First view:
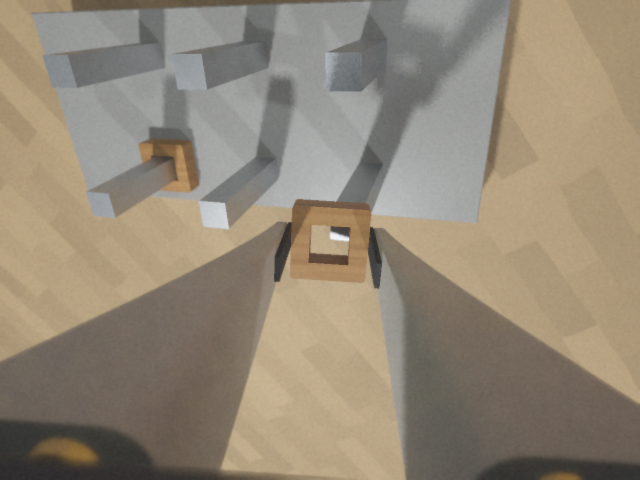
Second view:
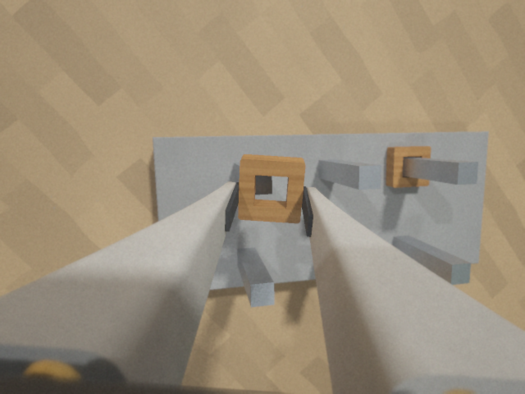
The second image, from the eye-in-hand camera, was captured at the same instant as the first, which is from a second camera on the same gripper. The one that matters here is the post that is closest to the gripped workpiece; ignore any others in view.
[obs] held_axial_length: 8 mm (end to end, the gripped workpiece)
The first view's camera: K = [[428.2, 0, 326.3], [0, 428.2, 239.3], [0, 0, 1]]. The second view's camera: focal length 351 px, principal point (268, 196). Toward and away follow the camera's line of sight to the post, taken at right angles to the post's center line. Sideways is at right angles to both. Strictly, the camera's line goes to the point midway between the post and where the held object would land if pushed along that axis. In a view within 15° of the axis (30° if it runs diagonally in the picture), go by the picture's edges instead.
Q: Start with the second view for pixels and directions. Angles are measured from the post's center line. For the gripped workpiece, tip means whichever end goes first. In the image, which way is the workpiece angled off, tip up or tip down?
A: Tip up
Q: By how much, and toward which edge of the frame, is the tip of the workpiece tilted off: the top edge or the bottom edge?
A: 10° toward the top edge
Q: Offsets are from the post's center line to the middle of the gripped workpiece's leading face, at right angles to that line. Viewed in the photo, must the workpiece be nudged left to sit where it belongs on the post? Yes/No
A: Yes
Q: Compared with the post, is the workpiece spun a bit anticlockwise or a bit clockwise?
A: clockwise
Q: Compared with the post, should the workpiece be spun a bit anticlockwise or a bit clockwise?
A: anticlockwise
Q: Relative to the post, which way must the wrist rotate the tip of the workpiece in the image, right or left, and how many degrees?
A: Left, 13 degrees
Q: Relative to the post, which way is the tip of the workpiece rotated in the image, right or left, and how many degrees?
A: Right, 13 degrees
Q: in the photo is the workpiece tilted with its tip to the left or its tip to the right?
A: right
